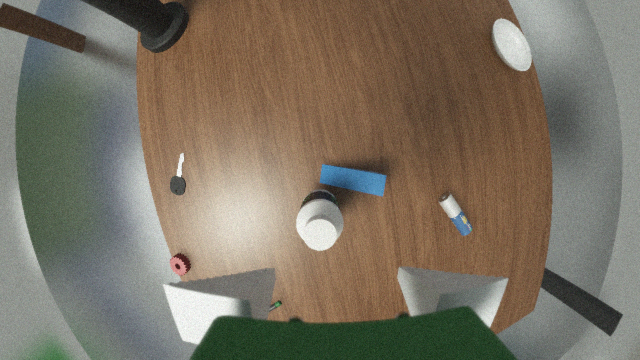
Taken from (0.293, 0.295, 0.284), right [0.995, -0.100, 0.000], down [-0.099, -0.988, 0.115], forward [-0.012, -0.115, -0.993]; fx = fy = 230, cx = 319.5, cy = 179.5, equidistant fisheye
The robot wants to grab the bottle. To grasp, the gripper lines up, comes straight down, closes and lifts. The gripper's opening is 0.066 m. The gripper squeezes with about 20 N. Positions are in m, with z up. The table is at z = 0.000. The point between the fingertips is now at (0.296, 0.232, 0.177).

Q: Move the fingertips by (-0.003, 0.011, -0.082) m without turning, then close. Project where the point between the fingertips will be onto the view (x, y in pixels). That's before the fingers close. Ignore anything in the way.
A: (325, 215)

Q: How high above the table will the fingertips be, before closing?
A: 0.095 m

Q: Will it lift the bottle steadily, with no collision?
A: No.

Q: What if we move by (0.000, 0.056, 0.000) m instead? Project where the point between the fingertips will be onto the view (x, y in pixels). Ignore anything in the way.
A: (328, 169)

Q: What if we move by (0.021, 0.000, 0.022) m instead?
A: (387, 292)

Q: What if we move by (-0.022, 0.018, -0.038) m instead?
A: (298, 225)

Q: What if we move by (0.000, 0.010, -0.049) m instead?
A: (331, 228)
